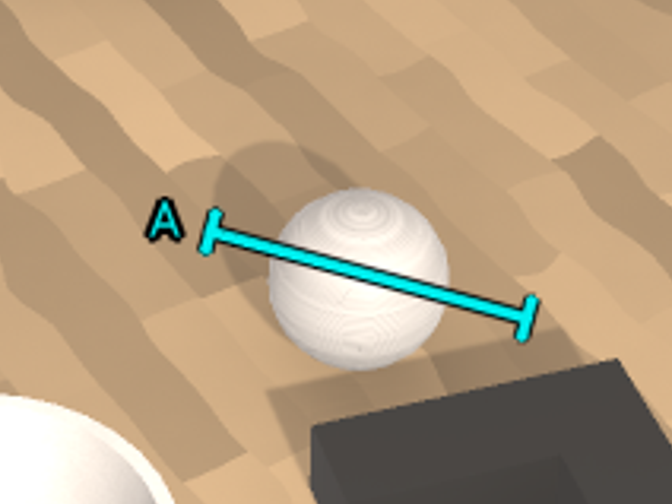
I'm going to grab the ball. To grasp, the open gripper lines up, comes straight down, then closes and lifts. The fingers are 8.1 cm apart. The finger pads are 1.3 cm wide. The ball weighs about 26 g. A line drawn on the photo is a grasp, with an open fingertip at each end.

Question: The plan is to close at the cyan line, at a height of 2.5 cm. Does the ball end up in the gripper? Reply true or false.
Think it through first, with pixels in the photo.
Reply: Open fingertips: (210, 231) and (526, 318)
Way in: clear.
The fingers overlap it by 1.9 cm from their tips.
Width at the pads: 4.2 cm
Once gripped, the pads press on it about 10° from head-on.
Weight: about 26 g
Center of mass: (358, 279), 0.1 cm horizontally from the middle of where it's gripped
The pads can hold that.
Answer: true
